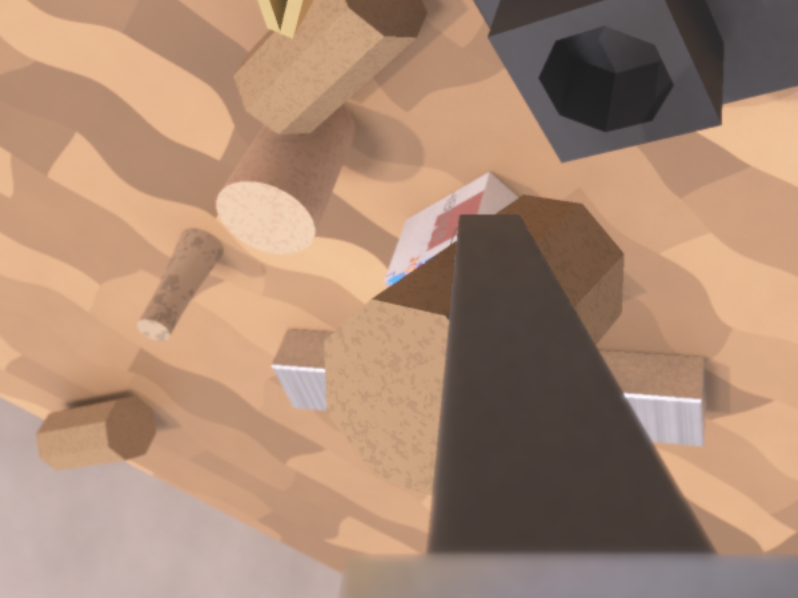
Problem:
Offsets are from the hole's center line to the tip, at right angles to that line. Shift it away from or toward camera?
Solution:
Toward

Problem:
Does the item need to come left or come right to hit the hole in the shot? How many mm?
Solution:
Right, 3 mm

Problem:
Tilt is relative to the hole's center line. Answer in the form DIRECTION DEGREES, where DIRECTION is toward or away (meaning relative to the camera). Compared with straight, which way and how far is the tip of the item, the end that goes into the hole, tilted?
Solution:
away 25

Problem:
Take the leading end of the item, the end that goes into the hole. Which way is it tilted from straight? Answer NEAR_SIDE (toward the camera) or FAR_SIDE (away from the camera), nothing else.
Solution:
FAR_SIDE

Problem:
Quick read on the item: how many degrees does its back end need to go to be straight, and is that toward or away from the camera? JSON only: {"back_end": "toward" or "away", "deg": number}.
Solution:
{"back_end": "away", "deg": 25}

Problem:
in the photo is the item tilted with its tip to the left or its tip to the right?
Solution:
right
